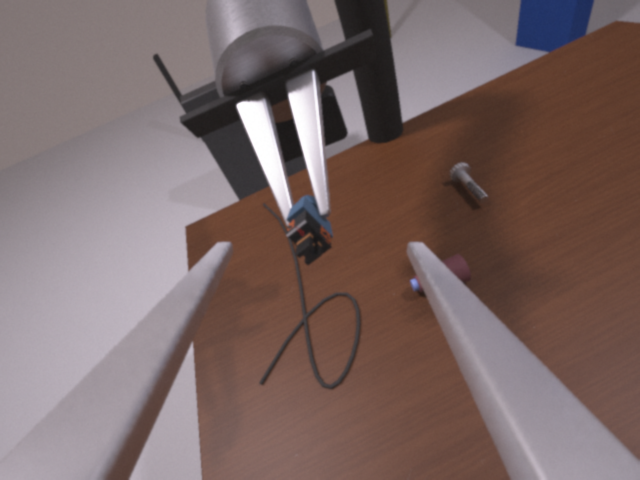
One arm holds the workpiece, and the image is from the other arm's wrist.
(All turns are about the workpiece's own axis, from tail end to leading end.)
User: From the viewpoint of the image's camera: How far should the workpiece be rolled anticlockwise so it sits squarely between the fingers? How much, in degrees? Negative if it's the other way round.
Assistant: -20
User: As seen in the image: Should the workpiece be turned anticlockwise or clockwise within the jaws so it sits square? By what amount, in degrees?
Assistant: Clockwise, 20°
